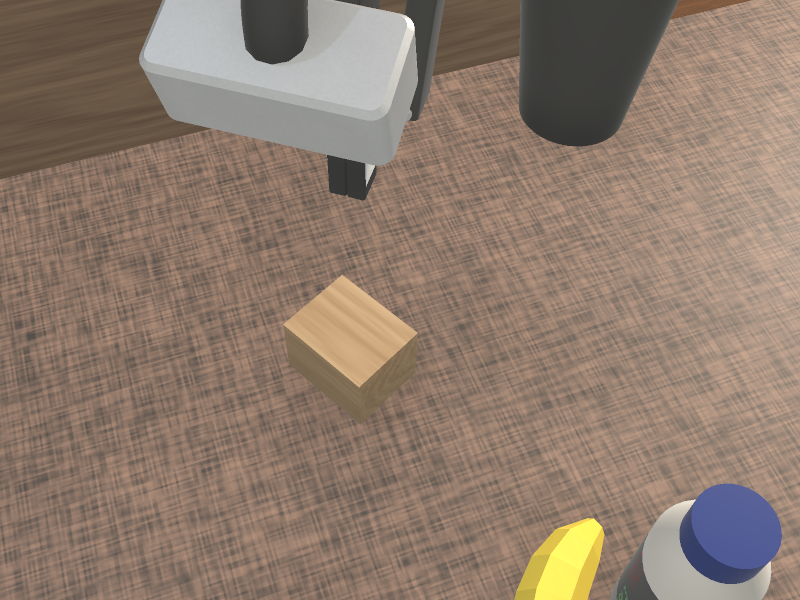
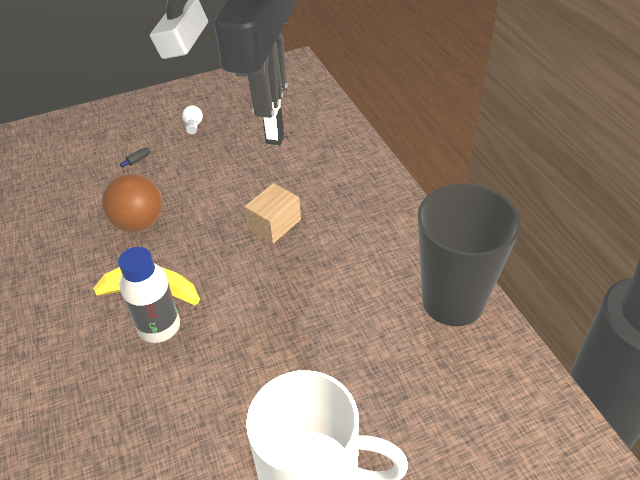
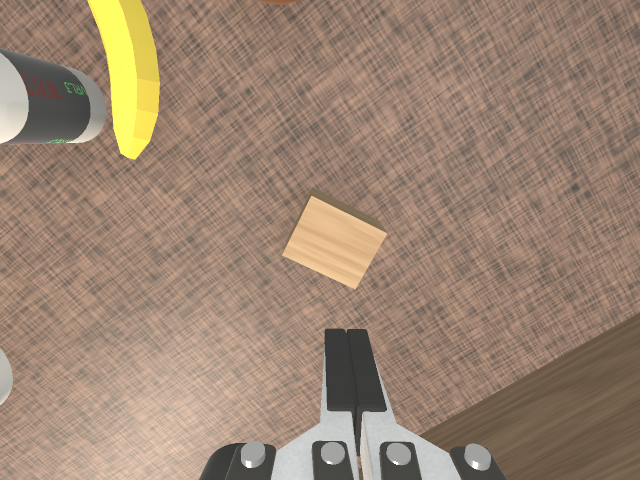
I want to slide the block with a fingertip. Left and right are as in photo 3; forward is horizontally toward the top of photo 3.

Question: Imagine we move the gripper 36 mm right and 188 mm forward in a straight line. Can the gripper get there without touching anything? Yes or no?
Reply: Yes
